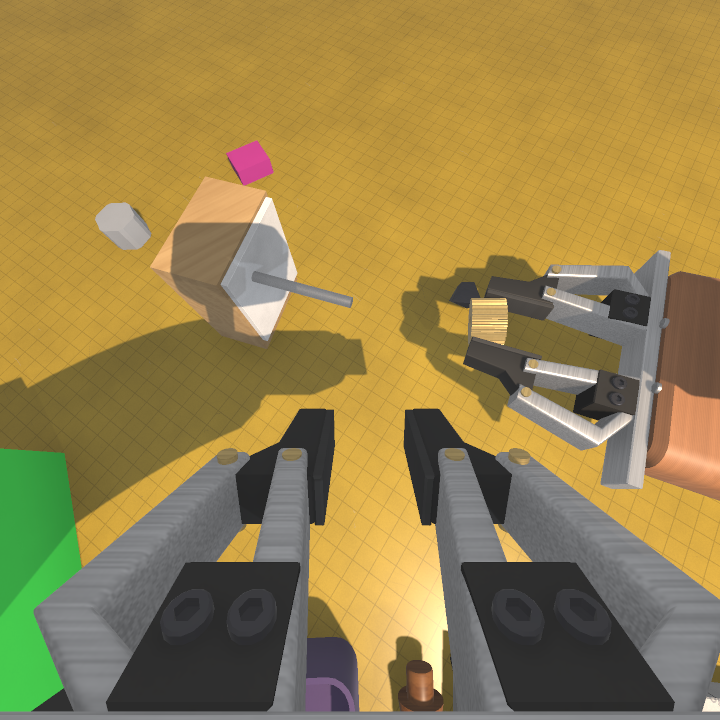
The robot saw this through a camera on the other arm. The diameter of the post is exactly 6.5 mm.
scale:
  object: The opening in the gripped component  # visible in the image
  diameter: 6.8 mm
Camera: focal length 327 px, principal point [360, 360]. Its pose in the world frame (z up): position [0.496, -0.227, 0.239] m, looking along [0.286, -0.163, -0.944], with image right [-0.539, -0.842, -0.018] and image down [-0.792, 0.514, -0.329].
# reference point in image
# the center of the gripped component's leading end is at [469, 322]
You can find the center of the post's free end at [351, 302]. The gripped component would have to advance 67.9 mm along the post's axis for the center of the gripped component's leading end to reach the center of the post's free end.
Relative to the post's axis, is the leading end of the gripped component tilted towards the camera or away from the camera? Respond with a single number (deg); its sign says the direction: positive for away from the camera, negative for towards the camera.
5
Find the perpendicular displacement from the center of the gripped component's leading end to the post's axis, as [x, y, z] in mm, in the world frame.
[-4.6, 5.4, -0.6]
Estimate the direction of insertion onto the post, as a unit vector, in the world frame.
[0.77, 0.64, 0.00]
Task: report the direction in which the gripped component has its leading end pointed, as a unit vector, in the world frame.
[0.62, 0.76, -0.20]
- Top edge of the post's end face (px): [352, 297]
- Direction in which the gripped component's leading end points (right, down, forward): [-0.97, -0.04, 0.24]
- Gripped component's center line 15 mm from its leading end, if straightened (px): [496, 329]
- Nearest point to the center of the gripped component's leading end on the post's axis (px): [467, 334]
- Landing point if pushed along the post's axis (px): [355, 291]
